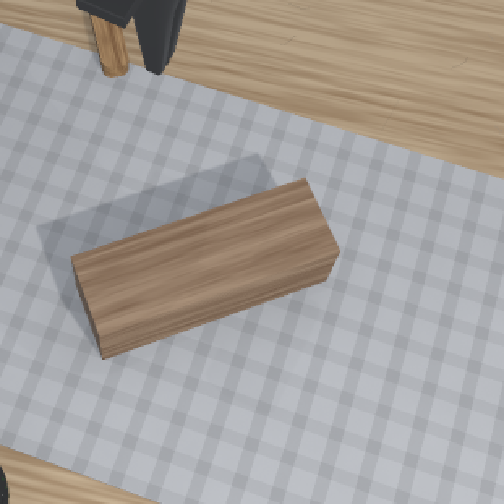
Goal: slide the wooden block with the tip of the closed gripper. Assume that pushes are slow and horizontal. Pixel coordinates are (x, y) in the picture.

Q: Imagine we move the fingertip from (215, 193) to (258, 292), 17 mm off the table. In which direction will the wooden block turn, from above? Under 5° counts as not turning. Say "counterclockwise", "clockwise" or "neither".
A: clockwise
